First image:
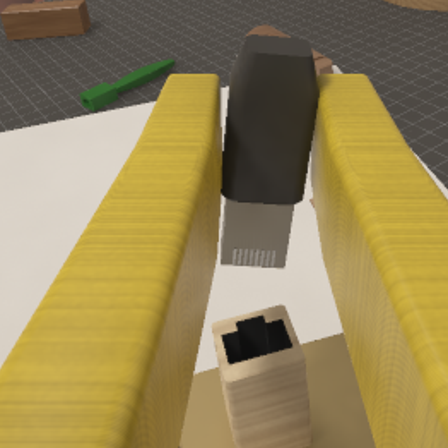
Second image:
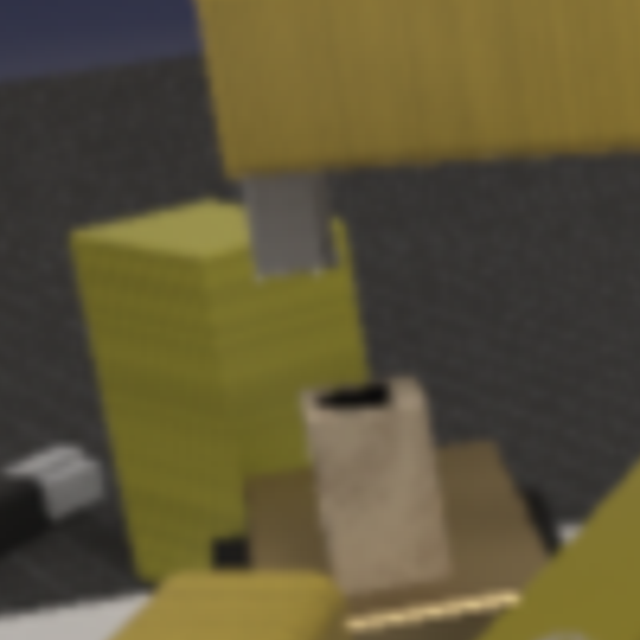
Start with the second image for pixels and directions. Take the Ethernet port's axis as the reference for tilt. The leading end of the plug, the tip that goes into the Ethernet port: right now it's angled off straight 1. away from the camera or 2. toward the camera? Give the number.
2
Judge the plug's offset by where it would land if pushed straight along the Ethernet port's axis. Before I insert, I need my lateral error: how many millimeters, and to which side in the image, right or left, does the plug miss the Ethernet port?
4.3 mm, left
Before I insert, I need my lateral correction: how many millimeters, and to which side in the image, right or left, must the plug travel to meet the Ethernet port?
4.3 mm, right
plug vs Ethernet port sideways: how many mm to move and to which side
4.3 mm, right
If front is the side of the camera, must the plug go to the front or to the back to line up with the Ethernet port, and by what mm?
To the front, 1.8 mm.
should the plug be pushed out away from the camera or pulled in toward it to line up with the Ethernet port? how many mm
pulled in toward the camera, 1.8 mm
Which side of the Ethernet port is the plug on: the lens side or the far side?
the far side
